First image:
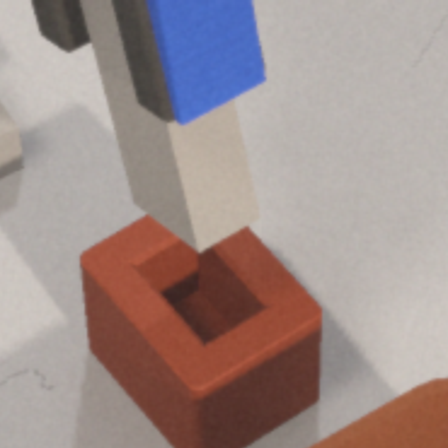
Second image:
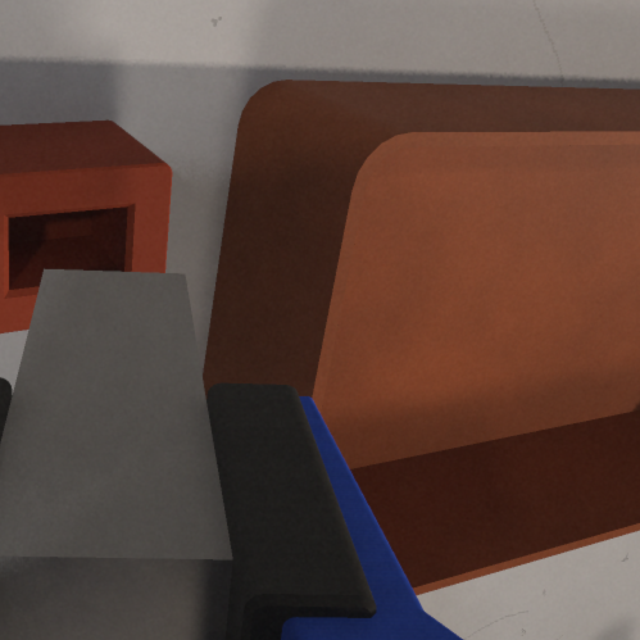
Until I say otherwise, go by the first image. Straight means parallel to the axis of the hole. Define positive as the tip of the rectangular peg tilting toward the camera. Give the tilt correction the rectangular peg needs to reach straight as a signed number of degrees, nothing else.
-18
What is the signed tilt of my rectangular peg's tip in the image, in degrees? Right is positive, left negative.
10°
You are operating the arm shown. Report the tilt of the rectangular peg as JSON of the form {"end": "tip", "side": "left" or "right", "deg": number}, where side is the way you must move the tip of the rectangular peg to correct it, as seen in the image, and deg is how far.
{"end": "tip", "side": "left", "deg": 10}
